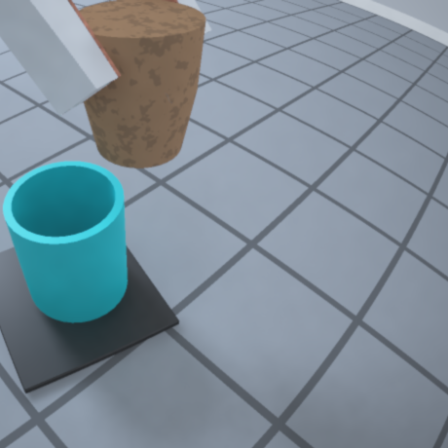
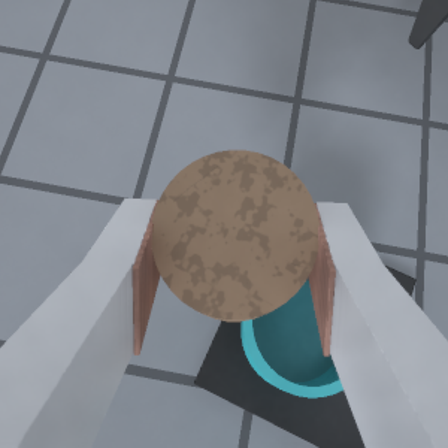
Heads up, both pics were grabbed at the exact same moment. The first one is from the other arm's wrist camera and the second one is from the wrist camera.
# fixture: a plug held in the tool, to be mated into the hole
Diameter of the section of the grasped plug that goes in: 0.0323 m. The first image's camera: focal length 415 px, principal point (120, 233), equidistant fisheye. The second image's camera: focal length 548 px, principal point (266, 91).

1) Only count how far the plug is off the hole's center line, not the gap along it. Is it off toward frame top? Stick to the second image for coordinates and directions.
Yes
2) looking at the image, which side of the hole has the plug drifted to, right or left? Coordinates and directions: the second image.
left
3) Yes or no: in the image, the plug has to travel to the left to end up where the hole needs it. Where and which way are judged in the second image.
No
